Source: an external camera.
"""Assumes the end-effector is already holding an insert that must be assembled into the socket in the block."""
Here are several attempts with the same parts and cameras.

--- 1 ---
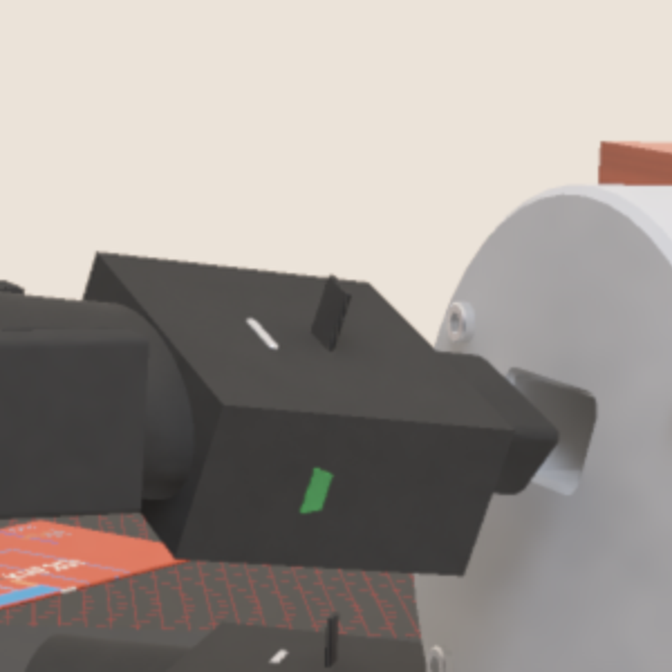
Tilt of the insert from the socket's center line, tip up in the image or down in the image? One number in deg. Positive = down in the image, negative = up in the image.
5.1
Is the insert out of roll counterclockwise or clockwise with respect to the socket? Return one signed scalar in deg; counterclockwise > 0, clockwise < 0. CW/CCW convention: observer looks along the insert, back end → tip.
-18.2
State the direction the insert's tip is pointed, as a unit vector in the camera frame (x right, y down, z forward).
[0.86, 0.12, 0.49]
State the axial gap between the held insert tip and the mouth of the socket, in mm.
6.6 mm

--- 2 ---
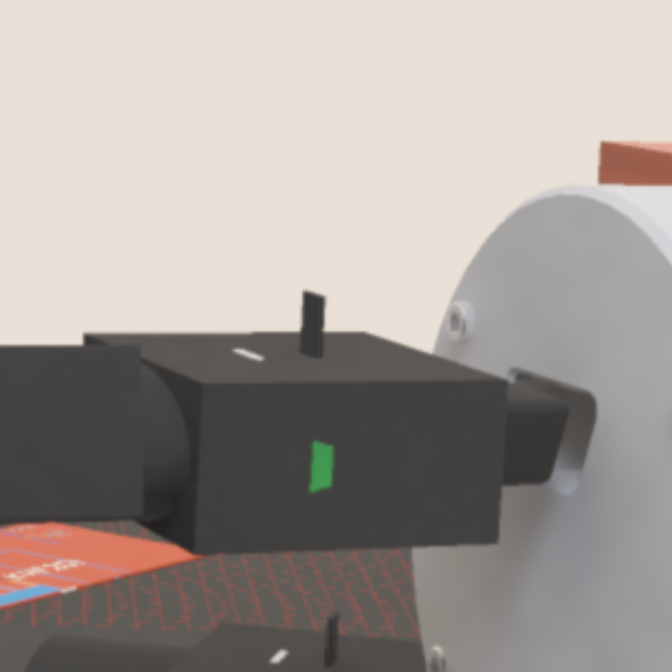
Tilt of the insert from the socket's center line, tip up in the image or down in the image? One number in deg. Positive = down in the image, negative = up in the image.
0.0
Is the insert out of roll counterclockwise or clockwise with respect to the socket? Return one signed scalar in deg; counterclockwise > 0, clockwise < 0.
0.0
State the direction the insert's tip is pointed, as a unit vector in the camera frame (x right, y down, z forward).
[0.91, 0.02, 0.41]
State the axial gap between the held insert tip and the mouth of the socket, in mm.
3.4 mm

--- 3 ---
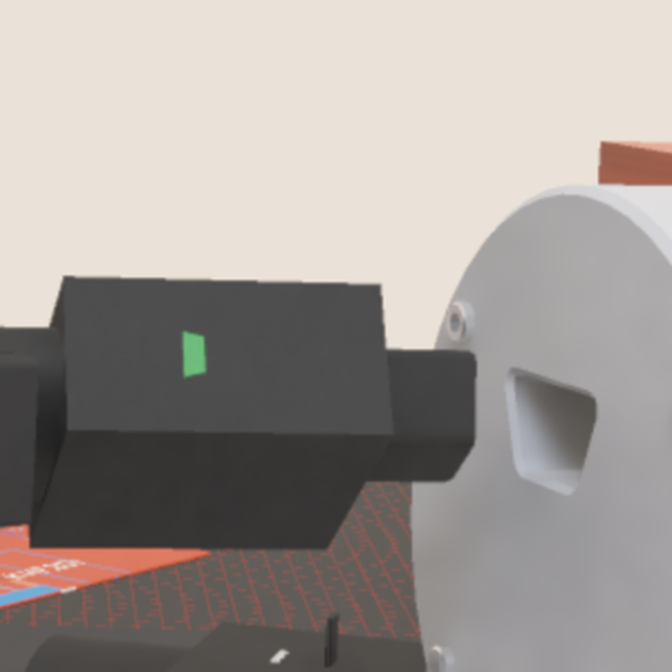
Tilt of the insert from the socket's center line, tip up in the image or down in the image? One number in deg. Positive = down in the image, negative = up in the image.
1.9
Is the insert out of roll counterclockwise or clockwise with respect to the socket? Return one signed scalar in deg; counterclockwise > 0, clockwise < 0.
31.8
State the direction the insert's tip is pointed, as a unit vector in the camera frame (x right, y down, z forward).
[0.98, 0.03, 0.20]
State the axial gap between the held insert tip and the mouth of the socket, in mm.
11.4 mm

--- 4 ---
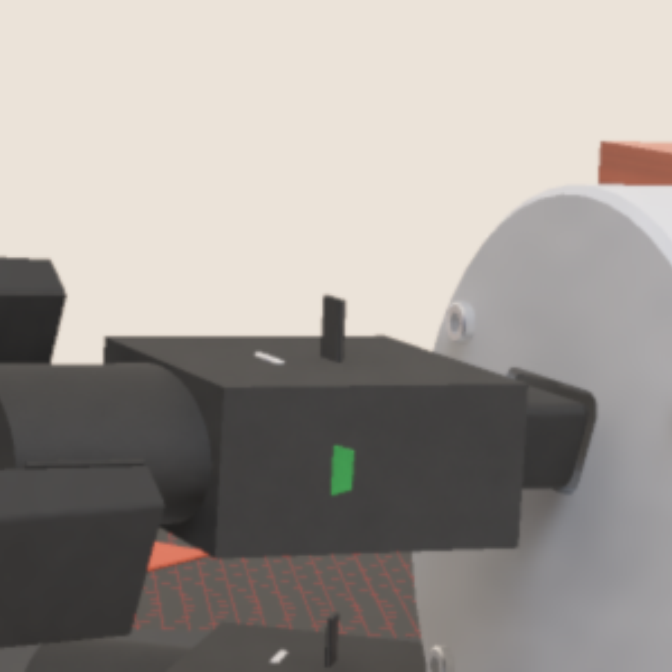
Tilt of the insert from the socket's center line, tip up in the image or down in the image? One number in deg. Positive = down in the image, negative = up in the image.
0.1
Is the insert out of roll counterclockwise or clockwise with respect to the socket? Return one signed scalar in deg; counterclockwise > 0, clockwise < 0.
0.0
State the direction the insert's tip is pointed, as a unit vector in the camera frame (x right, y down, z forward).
[0.91, 0.02, 0.40]
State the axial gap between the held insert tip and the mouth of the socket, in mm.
0.2 mm

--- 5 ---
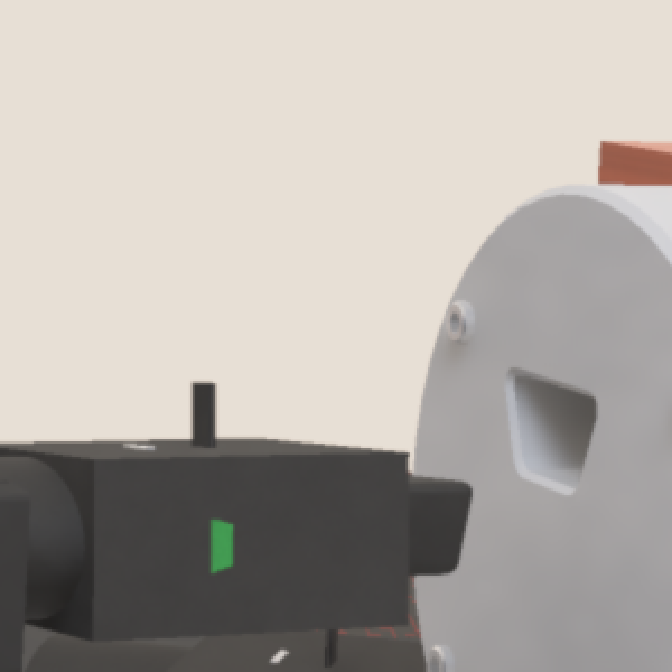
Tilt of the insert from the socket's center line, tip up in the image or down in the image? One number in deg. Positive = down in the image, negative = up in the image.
0.0
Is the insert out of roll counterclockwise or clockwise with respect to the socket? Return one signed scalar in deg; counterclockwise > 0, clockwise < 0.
7.5
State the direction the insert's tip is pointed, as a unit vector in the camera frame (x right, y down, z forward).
[0.89, 0.03, 0.45]
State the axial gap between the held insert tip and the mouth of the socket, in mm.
22.7 mm

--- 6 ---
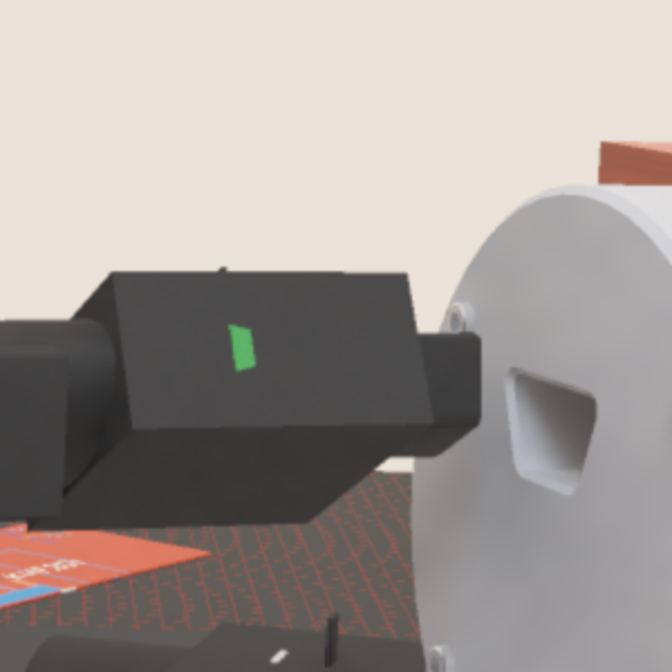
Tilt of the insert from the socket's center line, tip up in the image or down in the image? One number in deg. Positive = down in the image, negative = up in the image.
0.0
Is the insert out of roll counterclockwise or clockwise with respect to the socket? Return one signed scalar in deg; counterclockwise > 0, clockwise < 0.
28.8
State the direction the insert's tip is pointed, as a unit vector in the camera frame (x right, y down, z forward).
[0.91, 0.02, 0.41]
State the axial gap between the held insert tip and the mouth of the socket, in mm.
8.0 mm

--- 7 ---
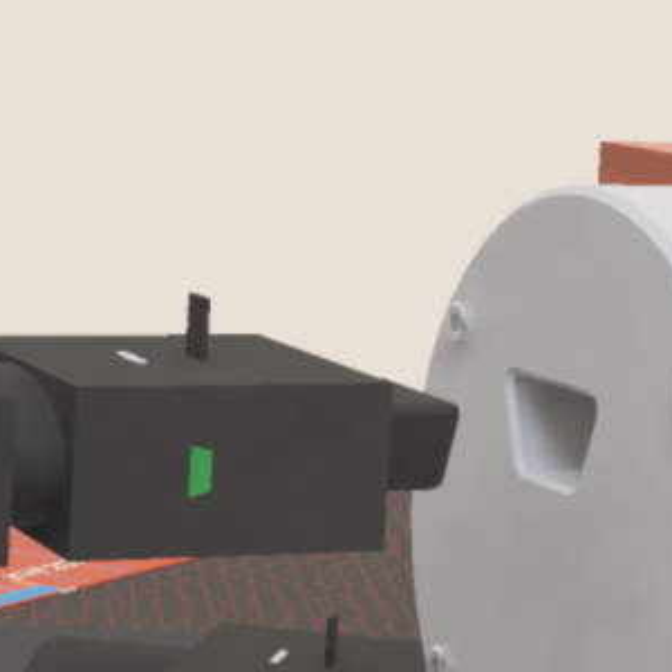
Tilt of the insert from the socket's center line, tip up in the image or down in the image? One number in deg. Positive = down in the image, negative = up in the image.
0.0
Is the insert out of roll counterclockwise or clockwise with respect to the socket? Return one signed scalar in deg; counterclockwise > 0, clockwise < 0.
0.0
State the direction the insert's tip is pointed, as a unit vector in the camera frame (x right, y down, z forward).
[0.91, 0.02, 0.41]
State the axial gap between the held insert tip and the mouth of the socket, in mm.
21.0 mm

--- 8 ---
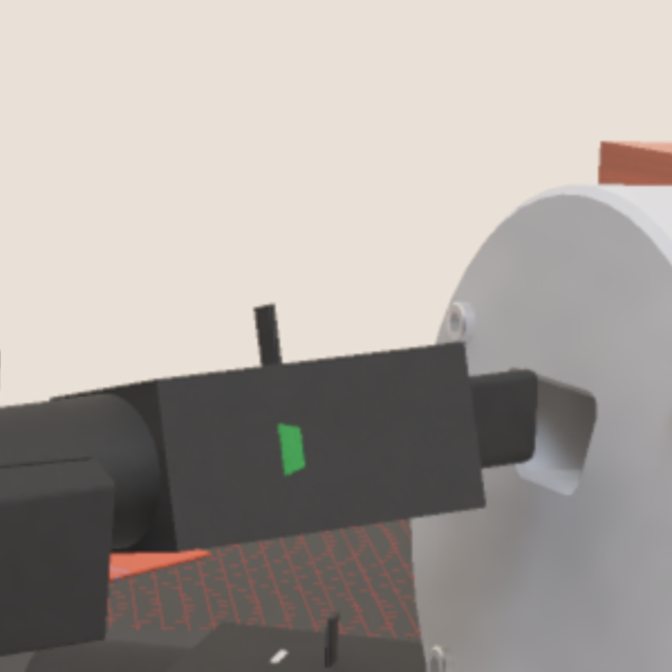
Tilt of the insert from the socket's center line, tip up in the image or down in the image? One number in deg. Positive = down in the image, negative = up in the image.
-6.0
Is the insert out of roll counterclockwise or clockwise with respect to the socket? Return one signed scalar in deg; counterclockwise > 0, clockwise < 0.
12.4
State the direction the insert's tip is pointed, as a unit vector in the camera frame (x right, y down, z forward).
[0.92, -0.08, 0.39]
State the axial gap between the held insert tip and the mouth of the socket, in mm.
7.3 mm
